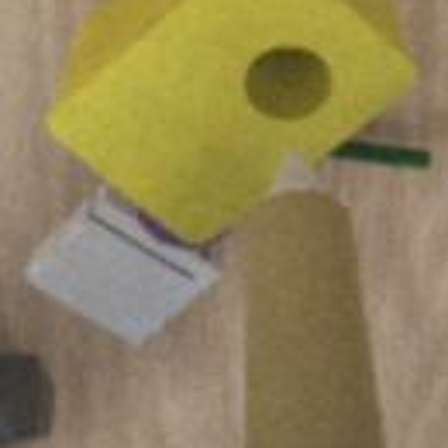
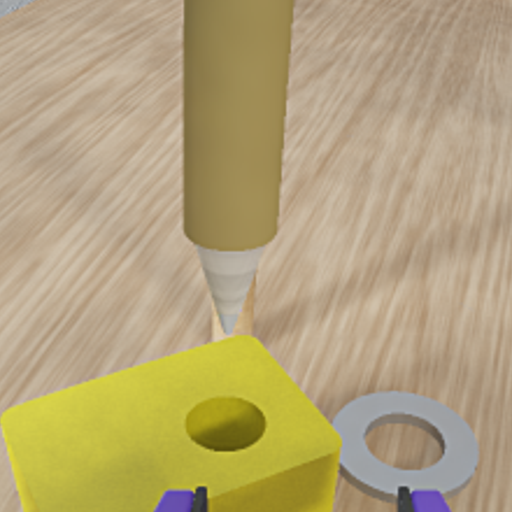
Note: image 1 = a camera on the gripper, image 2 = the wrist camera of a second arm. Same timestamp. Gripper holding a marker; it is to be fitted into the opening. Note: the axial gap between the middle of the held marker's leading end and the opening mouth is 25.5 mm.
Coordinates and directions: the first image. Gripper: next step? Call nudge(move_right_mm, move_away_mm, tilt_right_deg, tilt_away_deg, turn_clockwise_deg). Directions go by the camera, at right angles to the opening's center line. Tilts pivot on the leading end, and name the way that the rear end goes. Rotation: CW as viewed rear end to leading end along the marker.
nudge(-0.3, -0.1, 0, 0, 0)
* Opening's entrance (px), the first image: (288, 83)
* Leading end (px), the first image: (293, 150)
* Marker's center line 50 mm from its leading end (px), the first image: (306, 332)
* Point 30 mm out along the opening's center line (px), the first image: (292, 163)
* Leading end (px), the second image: (227, 332)
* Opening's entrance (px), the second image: (225, 423)
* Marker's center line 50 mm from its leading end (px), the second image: (234, 101)
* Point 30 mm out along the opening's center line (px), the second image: (226, 313)
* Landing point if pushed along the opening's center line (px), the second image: (226, 423)
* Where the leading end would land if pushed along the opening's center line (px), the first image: (289, 84)
